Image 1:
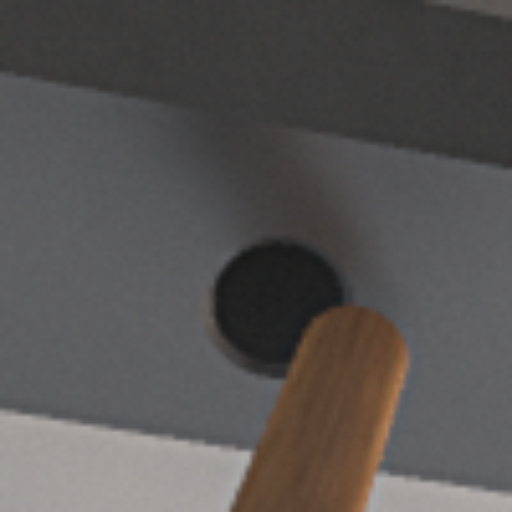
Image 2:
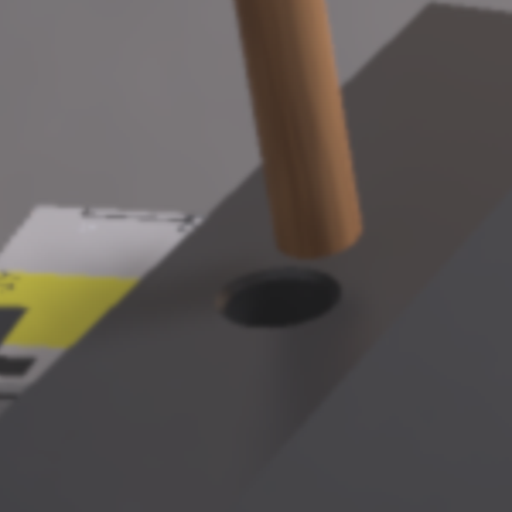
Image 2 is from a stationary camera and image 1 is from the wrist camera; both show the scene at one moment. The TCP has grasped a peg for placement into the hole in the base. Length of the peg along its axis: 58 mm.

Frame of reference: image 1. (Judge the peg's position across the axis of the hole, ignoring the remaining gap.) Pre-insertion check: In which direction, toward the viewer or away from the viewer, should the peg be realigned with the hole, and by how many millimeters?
Toward the viewer, 2 mm
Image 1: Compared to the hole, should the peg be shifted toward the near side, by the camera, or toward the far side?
Toward the near side, 2 mm.
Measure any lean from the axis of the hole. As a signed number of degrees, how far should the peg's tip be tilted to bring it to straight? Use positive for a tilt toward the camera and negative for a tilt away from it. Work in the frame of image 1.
+3°
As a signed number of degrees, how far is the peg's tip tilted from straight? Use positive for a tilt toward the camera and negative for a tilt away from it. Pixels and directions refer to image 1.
-3°
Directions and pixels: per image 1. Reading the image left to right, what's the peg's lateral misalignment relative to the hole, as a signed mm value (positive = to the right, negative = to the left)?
+5 mm
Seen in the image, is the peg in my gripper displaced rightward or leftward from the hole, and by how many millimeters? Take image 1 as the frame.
Rightward, 5 mm
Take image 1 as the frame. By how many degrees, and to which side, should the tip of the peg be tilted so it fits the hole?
8° to the left
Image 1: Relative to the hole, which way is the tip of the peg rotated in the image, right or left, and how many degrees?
Right, 8 degrees
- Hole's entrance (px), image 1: [278, 308]
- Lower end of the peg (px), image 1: [353, 356]
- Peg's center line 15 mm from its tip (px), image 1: [323, 441]
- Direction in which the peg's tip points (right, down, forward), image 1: [0.06, -0.41, 0.91]
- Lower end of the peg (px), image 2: [318, 233]
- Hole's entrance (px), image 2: [278, 297]
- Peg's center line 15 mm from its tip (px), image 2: [293, 85]
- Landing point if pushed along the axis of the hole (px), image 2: [319, 268]
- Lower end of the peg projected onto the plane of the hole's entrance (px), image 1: [353, 337]
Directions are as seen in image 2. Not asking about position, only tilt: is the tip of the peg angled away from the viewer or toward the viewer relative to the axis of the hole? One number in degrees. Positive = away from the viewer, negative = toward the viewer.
7
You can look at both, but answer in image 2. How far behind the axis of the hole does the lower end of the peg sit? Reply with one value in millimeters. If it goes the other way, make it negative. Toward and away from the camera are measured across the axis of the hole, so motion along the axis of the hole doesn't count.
4
